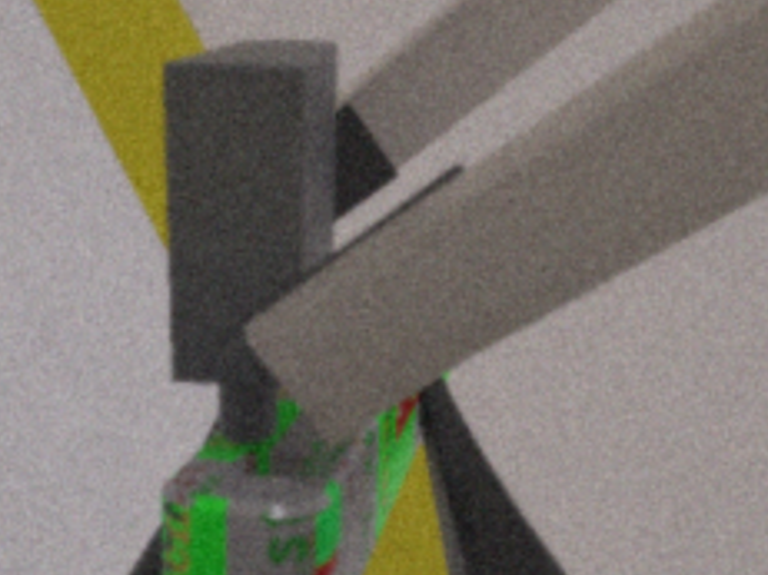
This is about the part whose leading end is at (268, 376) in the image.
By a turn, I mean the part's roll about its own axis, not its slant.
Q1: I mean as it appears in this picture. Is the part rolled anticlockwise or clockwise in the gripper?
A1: clockwise
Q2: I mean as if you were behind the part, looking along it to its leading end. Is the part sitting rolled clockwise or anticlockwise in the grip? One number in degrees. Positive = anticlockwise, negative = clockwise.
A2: -14.0
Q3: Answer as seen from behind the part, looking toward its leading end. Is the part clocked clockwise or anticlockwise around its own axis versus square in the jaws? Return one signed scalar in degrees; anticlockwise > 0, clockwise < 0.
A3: -14.0
